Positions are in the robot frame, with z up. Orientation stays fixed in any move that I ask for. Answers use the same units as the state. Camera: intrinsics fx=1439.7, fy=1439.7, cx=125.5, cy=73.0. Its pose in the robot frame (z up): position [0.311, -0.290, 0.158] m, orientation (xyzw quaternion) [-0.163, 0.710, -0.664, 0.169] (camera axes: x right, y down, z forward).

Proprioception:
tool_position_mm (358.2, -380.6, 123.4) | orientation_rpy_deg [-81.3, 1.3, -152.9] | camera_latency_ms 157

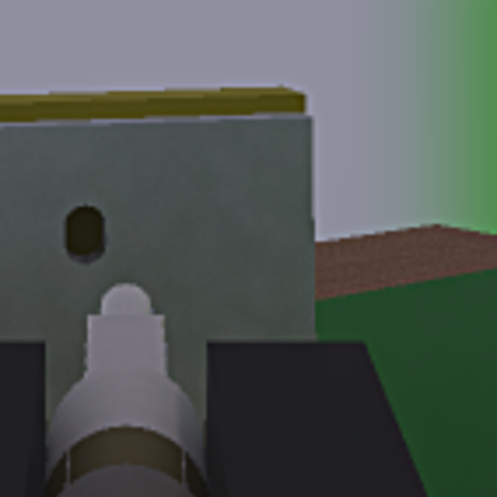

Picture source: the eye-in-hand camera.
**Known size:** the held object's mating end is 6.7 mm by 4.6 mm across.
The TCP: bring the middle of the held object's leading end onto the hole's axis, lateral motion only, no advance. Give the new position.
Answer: (358.8, -380.2, 123.5)
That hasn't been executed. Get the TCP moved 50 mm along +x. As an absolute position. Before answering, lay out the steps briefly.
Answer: Now at (358.2, -380.6, 123.4)
Move by (50.0, 0.0, 0.0)
x: 358.2 + 50.0 = 408.2
y: -380.6 + 0.0 = -380.6
z: 123.4 + 0.0 = 123.4
Answer: (408.2, -380.6, 123.4)
